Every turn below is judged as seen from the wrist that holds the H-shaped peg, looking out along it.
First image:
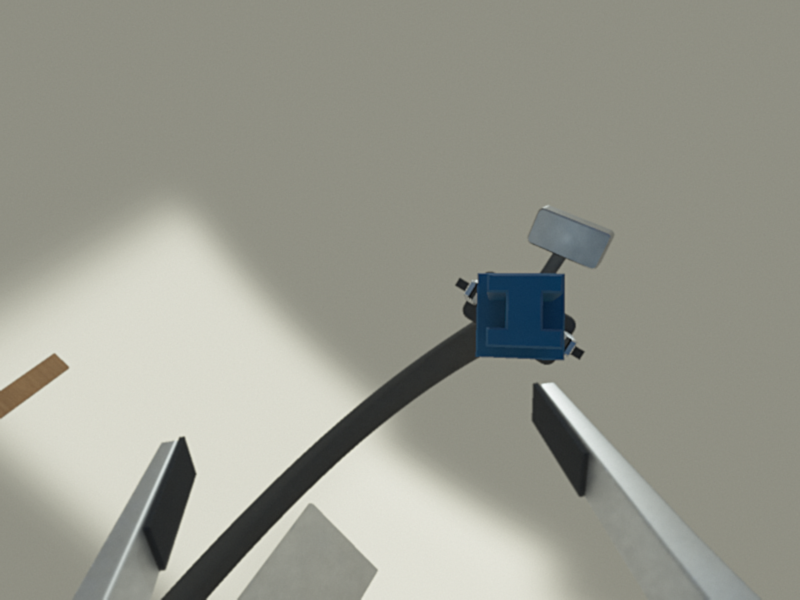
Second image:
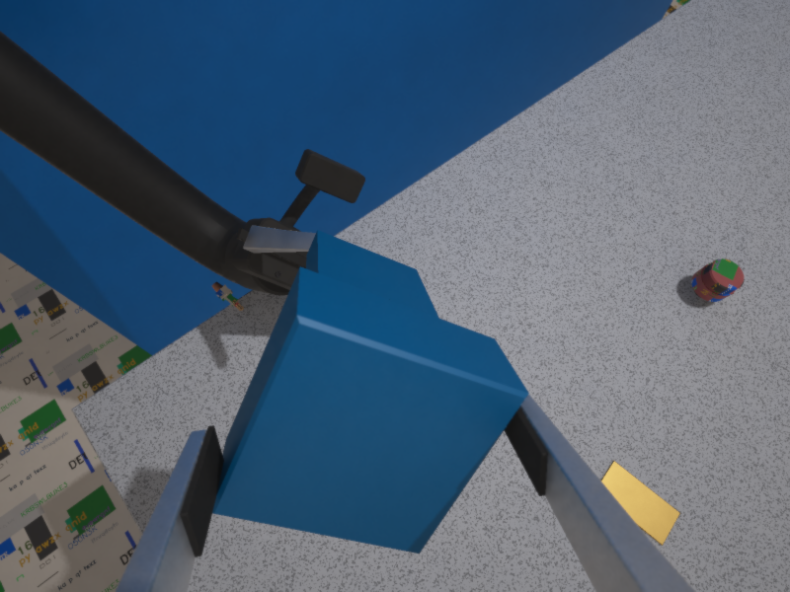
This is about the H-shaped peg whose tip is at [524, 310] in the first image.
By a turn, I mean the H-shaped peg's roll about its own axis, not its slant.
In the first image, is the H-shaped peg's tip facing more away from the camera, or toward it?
Toward

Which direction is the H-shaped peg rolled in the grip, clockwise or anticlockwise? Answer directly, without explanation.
Clockwise
